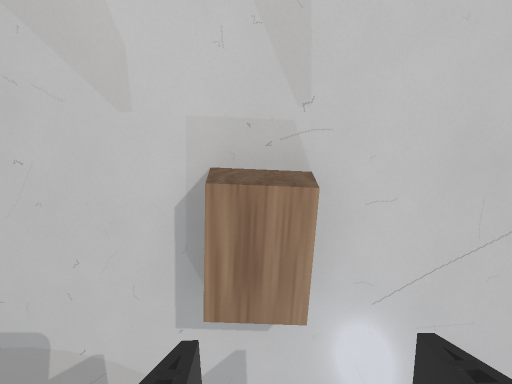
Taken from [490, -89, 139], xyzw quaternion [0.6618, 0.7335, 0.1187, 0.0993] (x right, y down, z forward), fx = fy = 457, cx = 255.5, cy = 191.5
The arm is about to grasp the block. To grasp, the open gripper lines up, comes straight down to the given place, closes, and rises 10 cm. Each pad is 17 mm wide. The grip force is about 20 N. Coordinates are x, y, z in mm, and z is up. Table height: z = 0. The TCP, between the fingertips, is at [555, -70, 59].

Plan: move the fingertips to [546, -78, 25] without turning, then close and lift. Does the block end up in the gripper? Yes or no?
No
